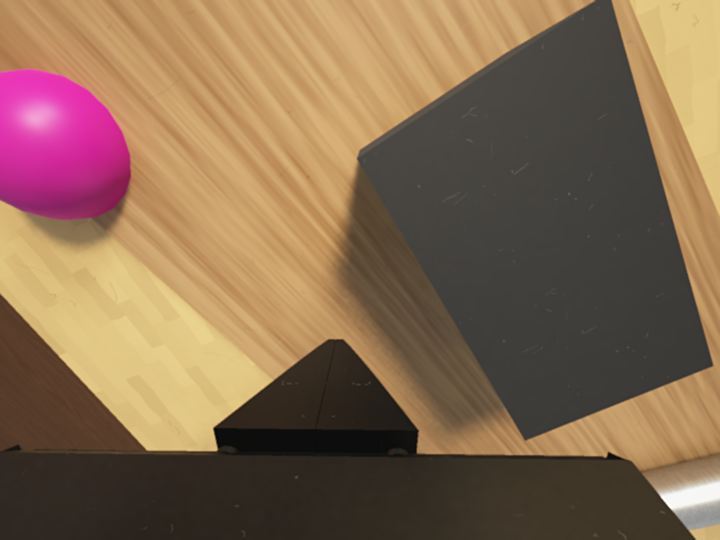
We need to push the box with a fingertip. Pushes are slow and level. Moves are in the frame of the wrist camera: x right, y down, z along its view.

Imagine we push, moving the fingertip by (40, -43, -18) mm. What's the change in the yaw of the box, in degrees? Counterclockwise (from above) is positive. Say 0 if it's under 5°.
-17

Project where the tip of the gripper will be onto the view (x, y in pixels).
(456, 226)

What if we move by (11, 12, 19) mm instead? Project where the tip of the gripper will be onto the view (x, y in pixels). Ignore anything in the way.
(365, 364)
